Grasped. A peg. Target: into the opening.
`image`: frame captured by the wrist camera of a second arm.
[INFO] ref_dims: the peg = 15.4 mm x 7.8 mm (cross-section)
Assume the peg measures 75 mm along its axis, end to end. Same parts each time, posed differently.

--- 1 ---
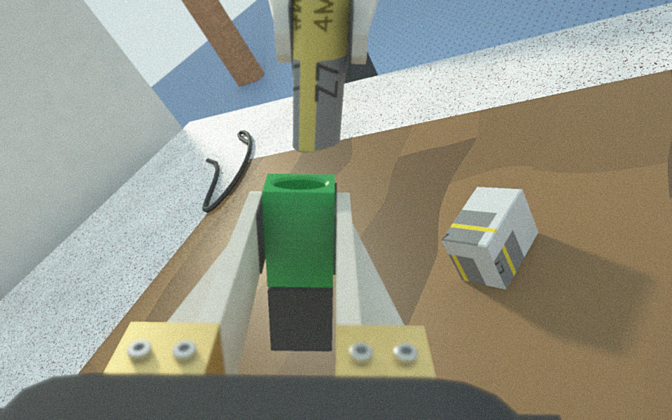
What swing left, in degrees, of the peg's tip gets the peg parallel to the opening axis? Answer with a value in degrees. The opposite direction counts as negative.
-2
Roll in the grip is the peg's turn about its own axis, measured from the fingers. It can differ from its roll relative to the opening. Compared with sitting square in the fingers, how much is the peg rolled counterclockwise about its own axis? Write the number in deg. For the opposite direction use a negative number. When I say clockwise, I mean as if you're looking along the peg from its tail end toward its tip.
27
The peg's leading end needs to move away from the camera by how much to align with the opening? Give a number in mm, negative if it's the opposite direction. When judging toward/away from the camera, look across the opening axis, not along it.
-1.0
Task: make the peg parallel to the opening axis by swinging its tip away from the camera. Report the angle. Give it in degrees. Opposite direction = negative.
-11
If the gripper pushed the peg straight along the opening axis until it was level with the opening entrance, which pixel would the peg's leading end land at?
[316, 181]

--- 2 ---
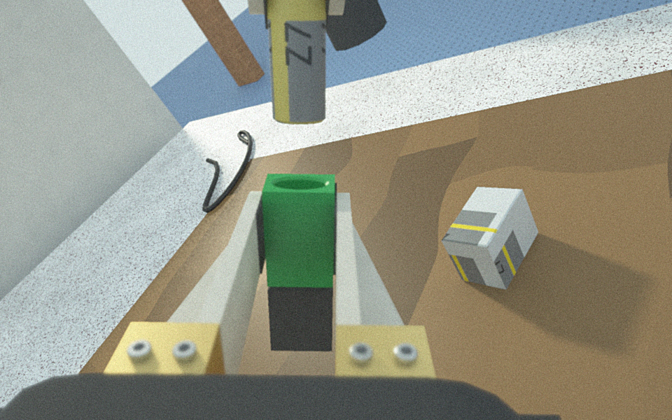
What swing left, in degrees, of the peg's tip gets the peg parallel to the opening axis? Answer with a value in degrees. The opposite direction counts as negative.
0
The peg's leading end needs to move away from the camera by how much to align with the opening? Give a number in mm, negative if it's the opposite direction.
0.0
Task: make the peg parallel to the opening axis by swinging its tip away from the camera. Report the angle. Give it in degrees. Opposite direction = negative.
0
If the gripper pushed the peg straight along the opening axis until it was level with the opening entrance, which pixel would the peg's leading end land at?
[300, 182]

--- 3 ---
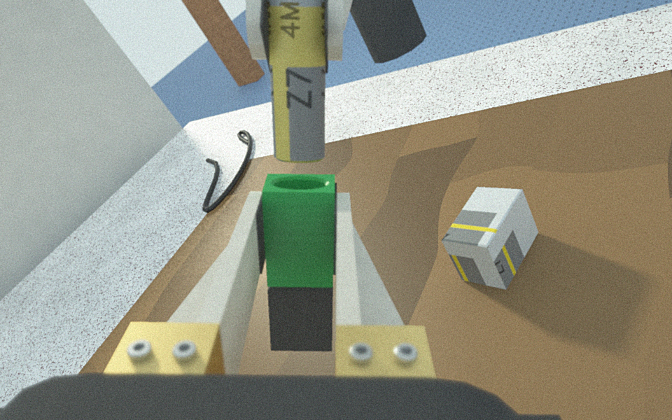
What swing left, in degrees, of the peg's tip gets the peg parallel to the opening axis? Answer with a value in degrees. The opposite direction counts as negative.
0
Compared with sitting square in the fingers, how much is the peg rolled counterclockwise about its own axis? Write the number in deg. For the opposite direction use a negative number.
0
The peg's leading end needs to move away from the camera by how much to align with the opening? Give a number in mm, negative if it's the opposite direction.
0.0
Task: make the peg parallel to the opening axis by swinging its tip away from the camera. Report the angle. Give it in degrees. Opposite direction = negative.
0
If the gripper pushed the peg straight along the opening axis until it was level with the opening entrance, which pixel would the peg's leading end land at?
[299, 182]

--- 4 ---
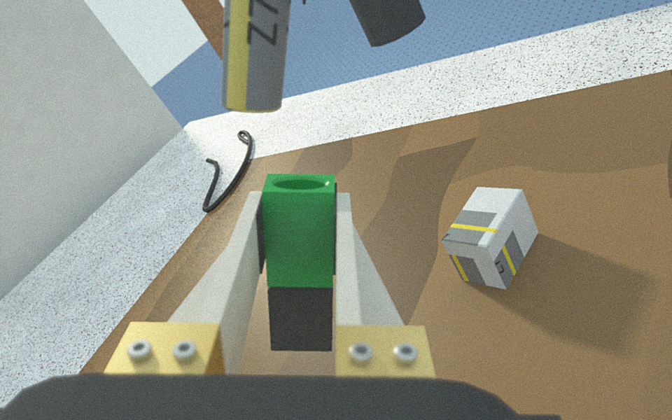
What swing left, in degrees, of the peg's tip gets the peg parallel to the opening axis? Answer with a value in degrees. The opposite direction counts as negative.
-7
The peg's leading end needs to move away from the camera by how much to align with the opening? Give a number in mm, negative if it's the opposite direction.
15.5
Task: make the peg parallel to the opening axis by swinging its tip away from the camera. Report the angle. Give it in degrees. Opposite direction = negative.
-1
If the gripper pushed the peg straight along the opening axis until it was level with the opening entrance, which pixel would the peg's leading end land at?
[257, 206]

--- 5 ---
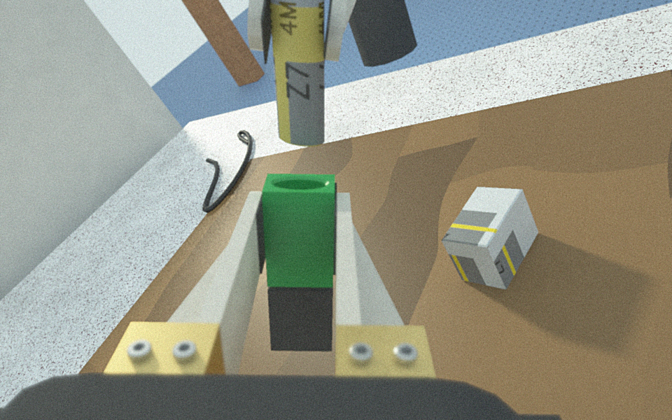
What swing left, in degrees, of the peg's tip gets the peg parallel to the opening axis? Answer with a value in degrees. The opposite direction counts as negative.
1
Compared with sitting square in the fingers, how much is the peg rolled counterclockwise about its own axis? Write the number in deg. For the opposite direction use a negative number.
-12
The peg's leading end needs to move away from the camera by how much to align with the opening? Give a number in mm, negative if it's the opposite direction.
-13.4
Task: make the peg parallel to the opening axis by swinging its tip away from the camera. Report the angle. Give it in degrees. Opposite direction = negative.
-11
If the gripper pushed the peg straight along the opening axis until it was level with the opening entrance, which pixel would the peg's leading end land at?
[301, 166]

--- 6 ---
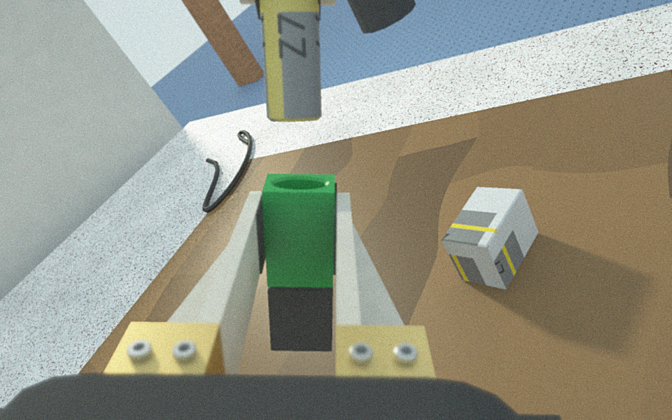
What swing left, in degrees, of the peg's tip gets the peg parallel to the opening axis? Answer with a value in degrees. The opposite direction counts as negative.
1
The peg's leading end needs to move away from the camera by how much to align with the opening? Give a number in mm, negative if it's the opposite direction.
5.5
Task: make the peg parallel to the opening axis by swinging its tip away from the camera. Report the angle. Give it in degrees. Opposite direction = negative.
10
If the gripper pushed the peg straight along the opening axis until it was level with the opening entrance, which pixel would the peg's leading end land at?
[296, 190]

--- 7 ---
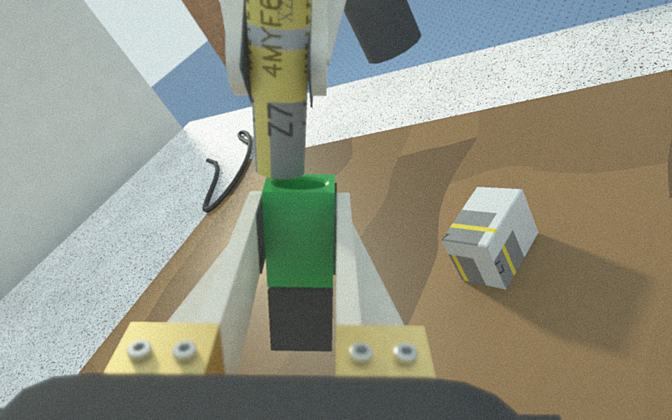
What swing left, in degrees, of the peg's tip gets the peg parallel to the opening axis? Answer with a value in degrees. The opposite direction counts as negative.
-2
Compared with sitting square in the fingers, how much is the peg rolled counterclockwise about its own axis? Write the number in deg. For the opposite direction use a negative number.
0
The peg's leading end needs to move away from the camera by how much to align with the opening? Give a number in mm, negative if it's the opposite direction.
-3.9
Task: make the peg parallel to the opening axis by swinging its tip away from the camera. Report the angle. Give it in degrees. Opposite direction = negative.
-18
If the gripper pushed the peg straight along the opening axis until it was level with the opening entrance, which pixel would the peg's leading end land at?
[280, 178]
